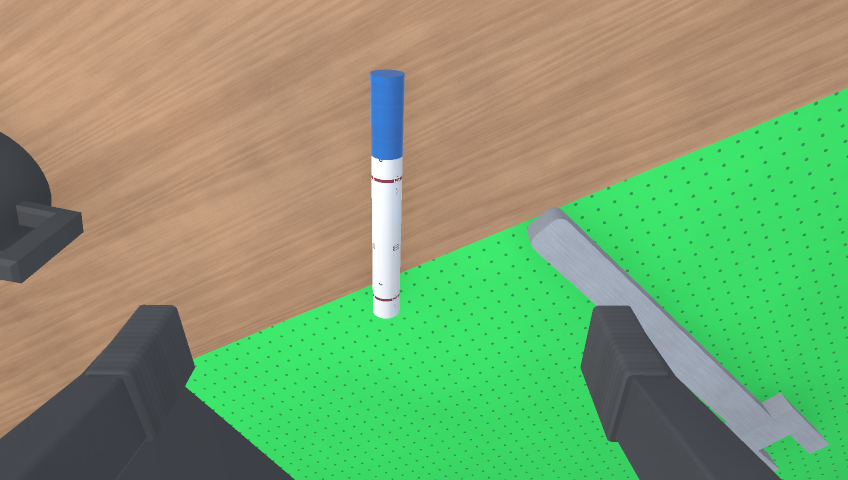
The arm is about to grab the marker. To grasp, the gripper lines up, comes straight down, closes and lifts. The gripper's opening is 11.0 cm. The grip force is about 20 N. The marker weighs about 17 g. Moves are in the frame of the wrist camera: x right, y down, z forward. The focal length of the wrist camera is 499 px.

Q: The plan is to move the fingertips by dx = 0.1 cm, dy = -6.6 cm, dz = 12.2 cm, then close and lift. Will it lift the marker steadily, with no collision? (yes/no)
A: yes

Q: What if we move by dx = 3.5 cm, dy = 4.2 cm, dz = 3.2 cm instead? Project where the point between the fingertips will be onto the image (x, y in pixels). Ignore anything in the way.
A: (495, 443)

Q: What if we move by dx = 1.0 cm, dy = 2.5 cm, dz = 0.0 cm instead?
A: (421, 427)

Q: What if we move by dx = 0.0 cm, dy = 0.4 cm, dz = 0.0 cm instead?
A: (386, 351)

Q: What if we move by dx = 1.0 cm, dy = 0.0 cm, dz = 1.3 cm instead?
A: (423, 329)

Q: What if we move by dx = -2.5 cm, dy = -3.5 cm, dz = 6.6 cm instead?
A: (337, 220)

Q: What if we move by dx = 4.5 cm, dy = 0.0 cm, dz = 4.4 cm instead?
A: (519, 314)

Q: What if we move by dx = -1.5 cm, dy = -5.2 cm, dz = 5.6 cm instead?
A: (359, 175)

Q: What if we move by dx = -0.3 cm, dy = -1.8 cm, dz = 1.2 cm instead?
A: (380, 270)
